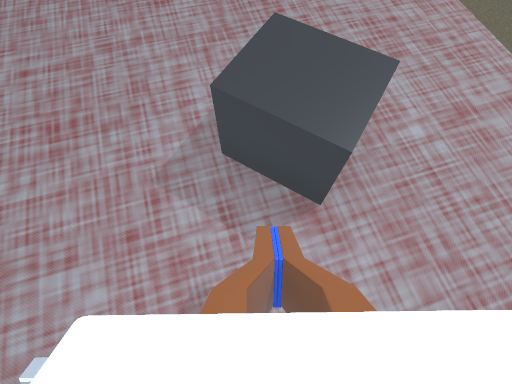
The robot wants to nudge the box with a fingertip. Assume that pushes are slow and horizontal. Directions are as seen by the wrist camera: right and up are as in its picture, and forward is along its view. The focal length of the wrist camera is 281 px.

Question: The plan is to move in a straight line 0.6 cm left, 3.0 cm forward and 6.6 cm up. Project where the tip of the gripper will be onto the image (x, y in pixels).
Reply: [259, 118]

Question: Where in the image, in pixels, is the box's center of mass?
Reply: [298, 113]

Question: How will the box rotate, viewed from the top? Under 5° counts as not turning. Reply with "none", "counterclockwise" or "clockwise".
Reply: clockwise
